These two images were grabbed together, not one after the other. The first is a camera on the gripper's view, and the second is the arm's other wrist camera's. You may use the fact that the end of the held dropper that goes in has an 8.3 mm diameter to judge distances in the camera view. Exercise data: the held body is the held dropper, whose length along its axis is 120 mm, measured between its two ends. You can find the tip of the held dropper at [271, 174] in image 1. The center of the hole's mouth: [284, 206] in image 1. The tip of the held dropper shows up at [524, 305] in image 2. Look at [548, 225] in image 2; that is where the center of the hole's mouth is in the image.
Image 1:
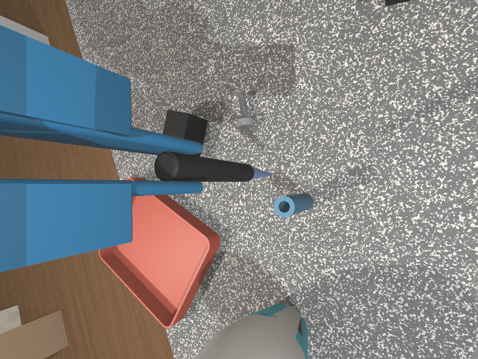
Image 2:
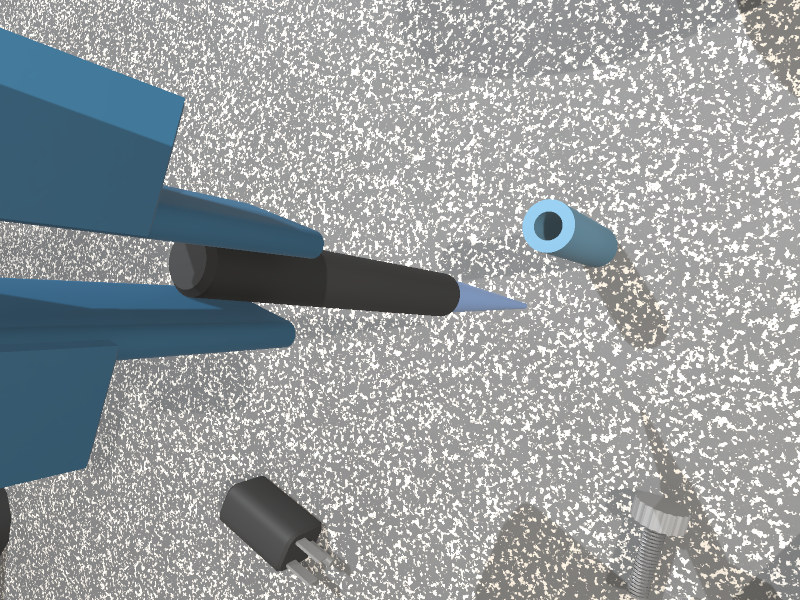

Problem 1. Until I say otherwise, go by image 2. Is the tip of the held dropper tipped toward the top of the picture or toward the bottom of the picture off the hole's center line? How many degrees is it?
down, 1°
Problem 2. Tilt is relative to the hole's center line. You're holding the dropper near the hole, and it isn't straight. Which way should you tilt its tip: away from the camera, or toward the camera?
away
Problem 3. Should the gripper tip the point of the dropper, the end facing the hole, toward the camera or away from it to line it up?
Away from it
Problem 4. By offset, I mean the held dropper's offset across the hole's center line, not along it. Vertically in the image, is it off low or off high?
Low
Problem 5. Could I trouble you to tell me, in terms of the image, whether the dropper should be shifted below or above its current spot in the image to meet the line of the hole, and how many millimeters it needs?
Above, 25.0 mm
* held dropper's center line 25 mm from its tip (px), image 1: [260, 173]
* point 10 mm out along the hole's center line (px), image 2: [538, 221]
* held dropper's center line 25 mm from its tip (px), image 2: [487, 301]
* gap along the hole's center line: 11.1 mm
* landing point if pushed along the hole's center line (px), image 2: [536, 306]
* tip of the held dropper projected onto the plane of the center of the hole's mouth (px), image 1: [276, 175]
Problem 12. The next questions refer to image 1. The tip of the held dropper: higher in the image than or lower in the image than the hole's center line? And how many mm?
higher, 24.8 mm
